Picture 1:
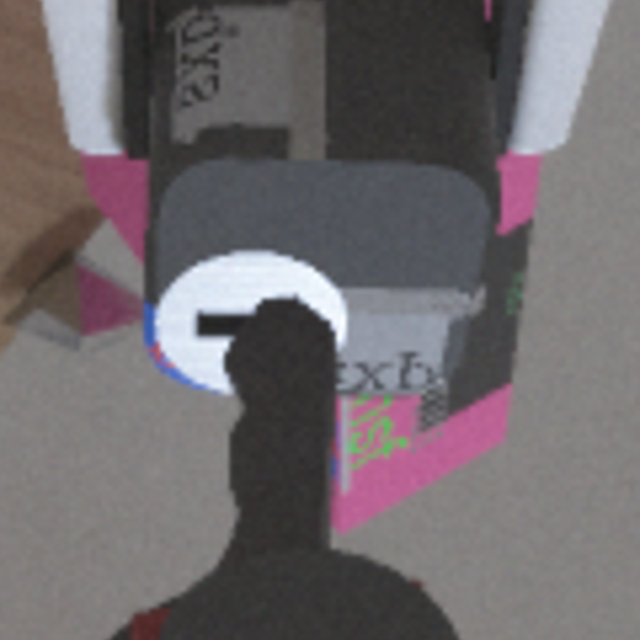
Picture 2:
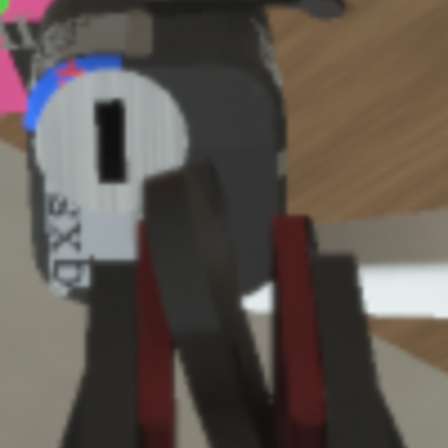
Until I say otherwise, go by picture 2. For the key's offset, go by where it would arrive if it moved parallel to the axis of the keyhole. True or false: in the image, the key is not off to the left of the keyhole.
True
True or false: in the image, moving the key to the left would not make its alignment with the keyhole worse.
True
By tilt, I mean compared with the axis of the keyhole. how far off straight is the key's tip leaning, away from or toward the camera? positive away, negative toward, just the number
+3°
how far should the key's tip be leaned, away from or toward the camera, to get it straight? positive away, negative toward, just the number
-3°
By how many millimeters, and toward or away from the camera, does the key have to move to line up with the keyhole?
1.3 mm toward the camera.
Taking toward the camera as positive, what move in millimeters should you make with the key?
1.3 mm
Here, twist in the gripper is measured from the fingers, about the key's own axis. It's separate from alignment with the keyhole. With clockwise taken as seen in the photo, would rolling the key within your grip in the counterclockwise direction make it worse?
Yes
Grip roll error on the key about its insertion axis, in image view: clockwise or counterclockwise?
counterclockwise
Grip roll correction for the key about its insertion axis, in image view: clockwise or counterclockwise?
clockwise
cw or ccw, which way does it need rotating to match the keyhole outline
cw
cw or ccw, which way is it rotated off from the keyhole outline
ccw
